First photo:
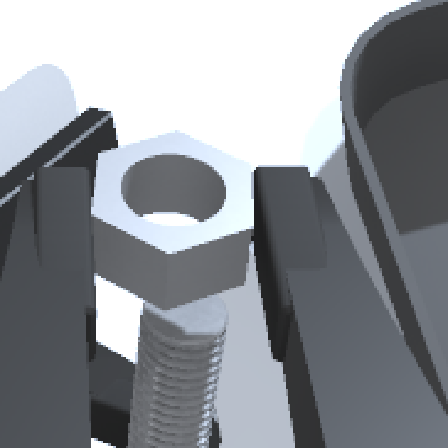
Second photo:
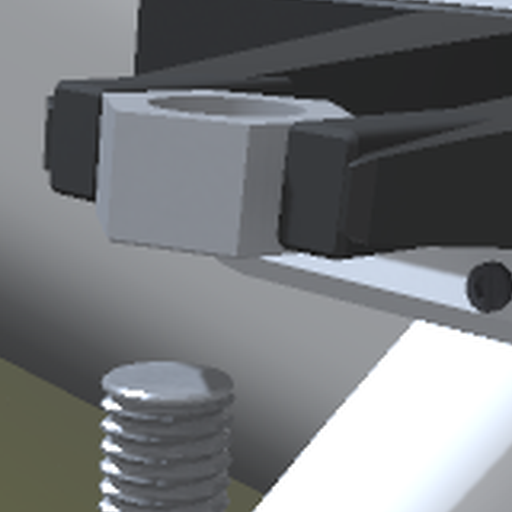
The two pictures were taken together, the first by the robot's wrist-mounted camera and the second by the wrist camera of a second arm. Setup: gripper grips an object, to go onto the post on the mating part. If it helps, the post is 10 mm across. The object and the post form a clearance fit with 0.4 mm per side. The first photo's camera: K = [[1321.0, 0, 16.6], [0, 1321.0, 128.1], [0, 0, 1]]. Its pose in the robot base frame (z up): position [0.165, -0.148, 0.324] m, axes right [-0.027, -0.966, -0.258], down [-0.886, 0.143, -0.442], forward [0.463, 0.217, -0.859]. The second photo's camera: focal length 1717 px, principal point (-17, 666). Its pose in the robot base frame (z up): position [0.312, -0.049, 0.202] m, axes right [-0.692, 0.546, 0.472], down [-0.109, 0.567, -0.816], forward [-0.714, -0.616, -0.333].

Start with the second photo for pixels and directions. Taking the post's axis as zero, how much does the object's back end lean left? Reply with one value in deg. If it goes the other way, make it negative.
-3

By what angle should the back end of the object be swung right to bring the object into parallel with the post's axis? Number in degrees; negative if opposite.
-3

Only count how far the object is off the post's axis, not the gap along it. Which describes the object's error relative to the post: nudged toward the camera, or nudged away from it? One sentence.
It's nudged toward the camera.

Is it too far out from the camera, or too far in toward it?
Too far in toward the camera, 1.2 mm.
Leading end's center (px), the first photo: (168, 247)
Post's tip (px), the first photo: (185, 311)
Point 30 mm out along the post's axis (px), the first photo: (214, 96)
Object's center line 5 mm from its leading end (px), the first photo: (171, 213)
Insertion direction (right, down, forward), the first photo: [-0.01, 0.78, 0.62]
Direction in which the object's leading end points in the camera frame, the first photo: [0.02, 0.76, 0.65]
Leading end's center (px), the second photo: (214, 233)
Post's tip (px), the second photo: (168, 377)
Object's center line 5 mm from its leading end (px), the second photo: (221, 159)
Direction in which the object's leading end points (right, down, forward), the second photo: [-0.04, 0.91, 0.42]
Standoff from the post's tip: 10.7 mm
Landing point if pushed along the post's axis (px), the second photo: (207, 383)
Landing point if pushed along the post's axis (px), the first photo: (160, 318)

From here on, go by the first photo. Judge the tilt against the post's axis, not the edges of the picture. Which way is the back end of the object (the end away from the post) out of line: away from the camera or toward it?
Toward it
